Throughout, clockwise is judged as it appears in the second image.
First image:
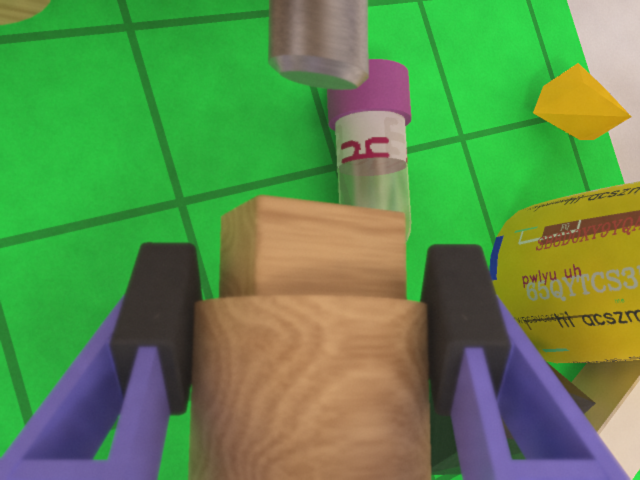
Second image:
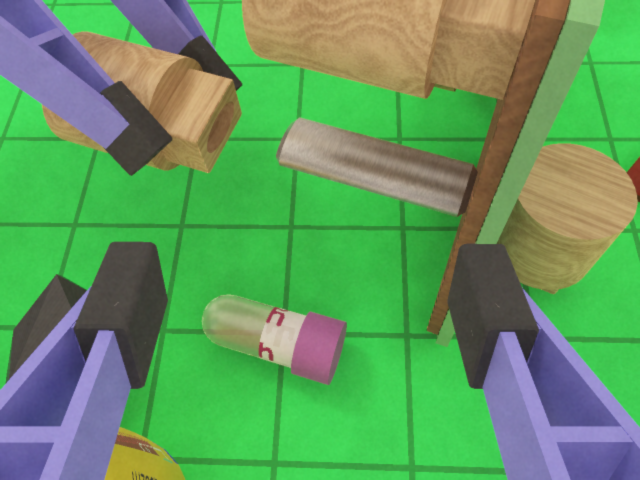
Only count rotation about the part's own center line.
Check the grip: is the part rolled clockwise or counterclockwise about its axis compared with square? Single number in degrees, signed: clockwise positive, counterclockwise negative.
-26
